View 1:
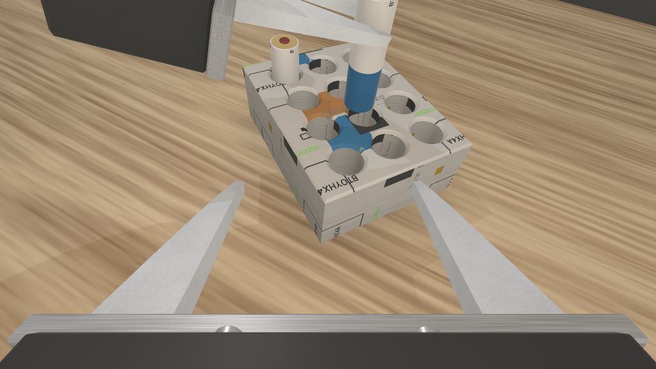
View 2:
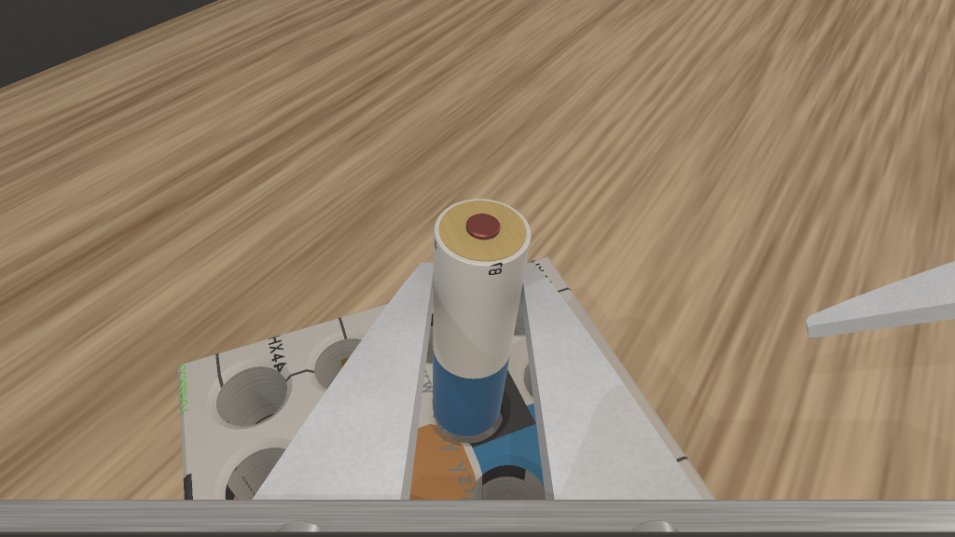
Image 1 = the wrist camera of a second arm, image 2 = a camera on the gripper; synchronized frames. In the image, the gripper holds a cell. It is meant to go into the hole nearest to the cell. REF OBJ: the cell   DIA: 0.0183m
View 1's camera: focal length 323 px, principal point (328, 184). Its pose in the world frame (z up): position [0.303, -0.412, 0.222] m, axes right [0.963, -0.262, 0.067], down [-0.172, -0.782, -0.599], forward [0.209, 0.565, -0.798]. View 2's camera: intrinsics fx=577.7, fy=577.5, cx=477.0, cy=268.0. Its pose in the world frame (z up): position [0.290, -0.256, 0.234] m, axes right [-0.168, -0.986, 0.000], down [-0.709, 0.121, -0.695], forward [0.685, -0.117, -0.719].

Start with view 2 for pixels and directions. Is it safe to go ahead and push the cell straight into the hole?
No. Tilt the cell's top 3° to the left, pivoting on its lower end. Shift the cell 4.4 mm further from the camera. Then guide it straight in.
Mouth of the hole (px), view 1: (364, 113)
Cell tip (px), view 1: (358, 102)
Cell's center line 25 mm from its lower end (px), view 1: (365, 67)
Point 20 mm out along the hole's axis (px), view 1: (369, 86)
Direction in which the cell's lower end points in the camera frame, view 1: [-0.06, 0.55, 0.83]
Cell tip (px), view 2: (466, 405)
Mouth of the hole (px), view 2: (468, 407)
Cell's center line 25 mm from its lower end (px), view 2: (471, 352)
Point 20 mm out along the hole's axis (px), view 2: (467, 366)
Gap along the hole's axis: 8.3 mm
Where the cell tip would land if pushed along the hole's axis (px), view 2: (466, 420)
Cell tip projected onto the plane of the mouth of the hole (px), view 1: (357, 113)
